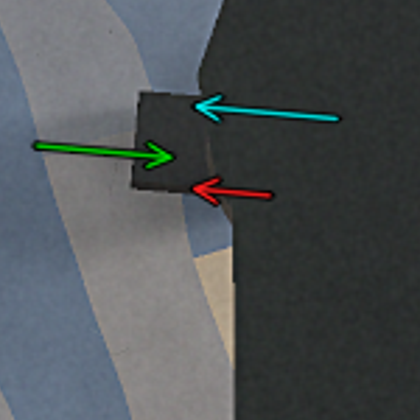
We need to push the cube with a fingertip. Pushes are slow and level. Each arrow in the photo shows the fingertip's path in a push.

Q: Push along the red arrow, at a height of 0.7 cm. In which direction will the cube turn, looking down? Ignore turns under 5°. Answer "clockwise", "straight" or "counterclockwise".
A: clockwise

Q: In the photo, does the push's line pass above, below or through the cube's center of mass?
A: Below it

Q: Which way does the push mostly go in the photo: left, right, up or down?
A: left

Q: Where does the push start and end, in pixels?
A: From [270, 195] to [194, 189]
